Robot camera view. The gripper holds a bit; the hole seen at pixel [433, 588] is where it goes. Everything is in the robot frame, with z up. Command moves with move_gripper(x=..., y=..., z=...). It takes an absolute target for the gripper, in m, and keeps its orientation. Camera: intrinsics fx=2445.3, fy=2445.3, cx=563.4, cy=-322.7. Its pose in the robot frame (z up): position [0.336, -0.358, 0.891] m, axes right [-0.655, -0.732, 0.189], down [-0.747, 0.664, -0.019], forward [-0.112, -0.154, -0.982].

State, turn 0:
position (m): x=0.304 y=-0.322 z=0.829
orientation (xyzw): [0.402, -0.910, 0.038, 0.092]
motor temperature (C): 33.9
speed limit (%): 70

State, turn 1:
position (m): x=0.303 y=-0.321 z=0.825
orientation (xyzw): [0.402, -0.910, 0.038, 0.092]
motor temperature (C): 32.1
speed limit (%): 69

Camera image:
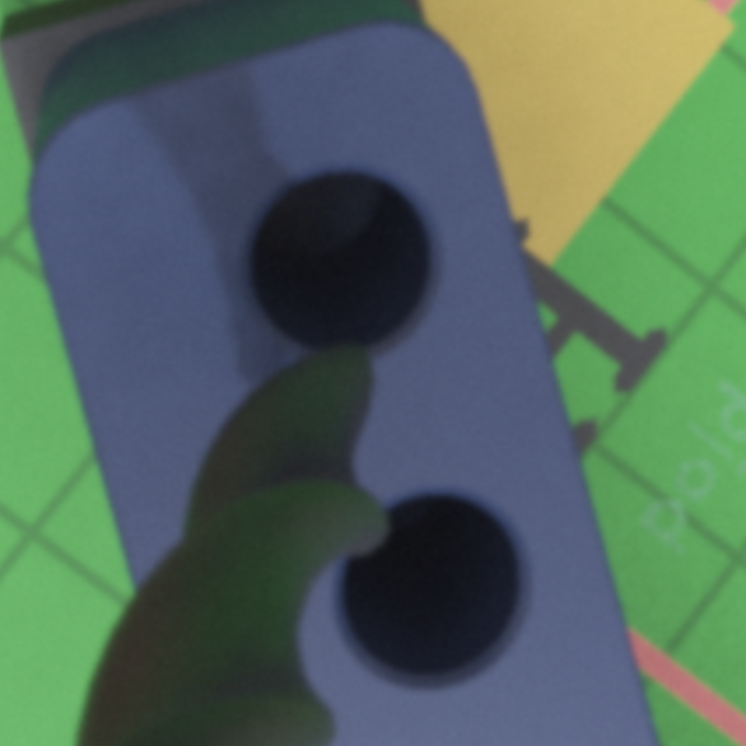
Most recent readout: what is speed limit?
69%
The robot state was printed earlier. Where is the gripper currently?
x=0.303 y=-0.321 z=0.825
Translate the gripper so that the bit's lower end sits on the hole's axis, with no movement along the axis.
move_gripper(x=0.286, y=-0.318, z=0.825)
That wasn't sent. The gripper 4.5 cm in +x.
move_gripper(x=0.348, y=-0.321, z=0.825)
